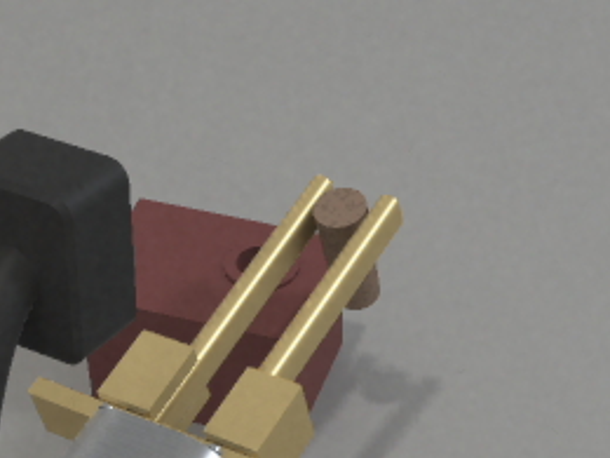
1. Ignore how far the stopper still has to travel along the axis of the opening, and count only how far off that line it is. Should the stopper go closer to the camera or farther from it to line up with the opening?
Farther

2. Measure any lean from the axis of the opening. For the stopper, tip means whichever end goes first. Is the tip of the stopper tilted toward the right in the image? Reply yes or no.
yes

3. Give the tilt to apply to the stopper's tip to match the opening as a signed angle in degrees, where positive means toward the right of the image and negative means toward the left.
-8.9°

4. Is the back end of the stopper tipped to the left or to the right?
left

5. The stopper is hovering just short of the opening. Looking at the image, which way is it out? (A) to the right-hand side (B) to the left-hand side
A

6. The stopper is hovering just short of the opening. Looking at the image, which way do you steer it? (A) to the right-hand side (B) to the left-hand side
B

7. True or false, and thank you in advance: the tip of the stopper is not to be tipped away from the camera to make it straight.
True

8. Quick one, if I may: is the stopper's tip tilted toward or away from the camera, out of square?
Away
